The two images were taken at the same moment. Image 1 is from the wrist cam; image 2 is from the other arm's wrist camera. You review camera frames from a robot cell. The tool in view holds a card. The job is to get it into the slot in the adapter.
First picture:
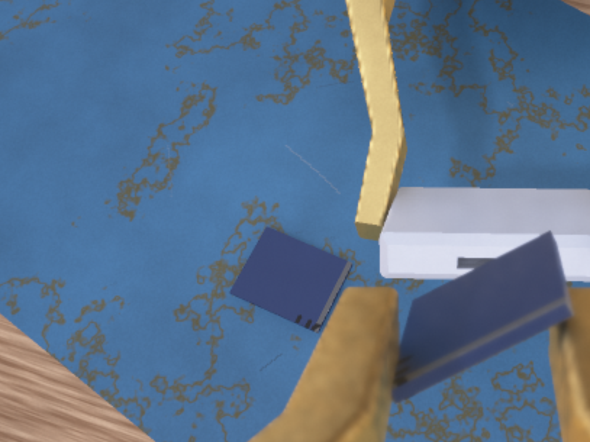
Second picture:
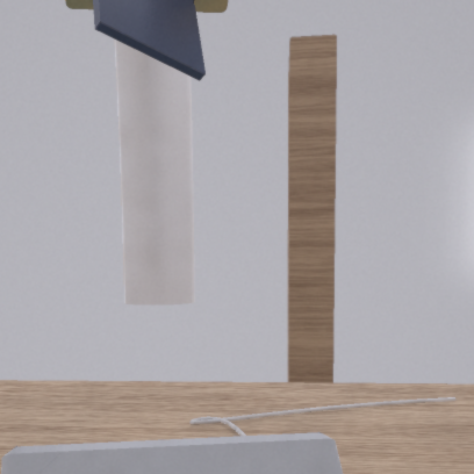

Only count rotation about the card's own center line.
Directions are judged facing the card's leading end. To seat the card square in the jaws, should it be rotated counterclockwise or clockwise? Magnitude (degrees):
counterclockwise, 28 degrees
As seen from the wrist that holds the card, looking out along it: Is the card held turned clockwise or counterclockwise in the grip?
counterclockwise
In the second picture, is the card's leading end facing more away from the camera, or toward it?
toward
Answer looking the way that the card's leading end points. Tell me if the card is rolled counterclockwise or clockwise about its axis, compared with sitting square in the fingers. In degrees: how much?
counterclockwise, 28 degrees
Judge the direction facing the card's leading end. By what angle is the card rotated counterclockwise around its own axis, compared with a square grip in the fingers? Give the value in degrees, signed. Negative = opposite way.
-28
